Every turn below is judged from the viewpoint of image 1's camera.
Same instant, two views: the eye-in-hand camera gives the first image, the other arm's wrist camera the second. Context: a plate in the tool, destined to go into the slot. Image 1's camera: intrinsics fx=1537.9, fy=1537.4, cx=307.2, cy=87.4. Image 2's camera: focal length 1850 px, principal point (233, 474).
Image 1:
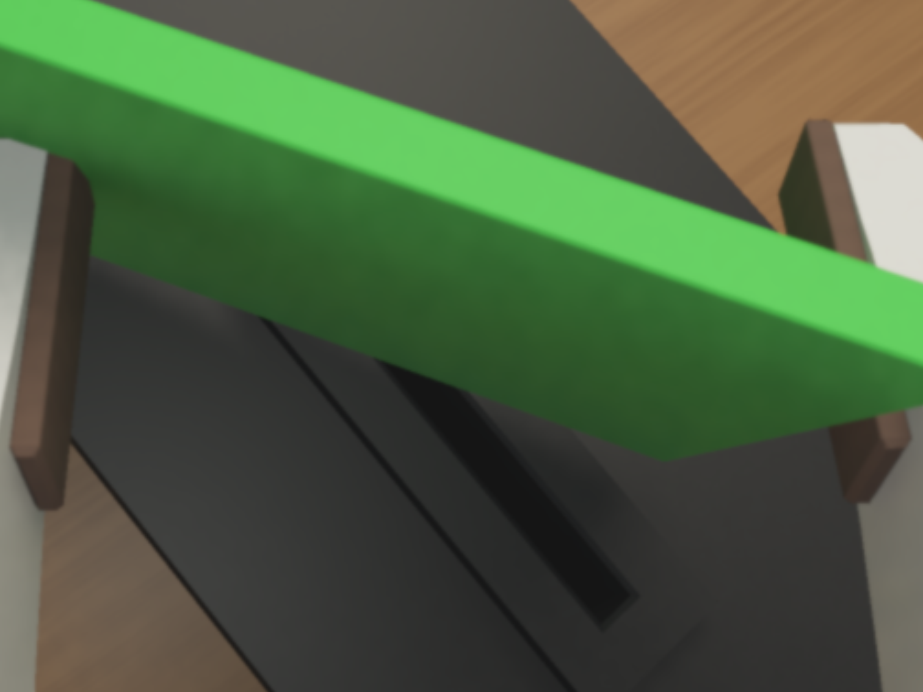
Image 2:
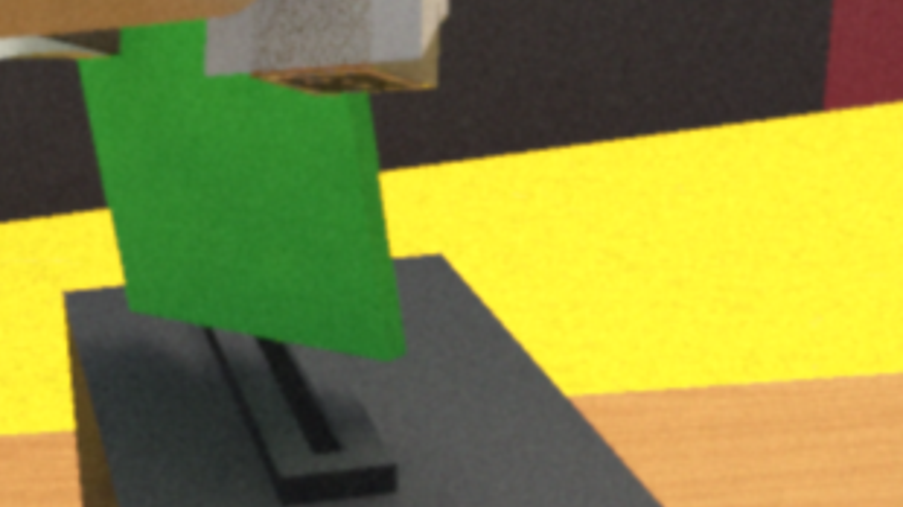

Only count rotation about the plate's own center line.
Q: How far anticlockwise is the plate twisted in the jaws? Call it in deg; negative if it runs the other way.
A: -20
